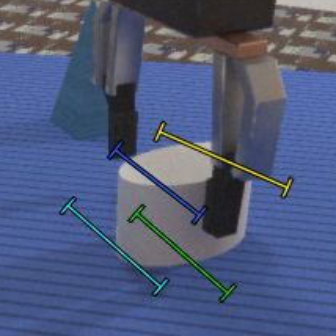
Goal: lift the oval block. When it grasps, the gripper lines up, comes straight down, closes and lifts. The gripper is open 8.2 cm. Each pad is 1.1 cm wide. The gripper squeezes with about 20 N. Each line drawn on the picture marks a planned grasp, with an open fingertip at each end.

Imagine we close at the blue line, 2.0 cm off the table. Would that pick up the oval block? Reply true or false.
false
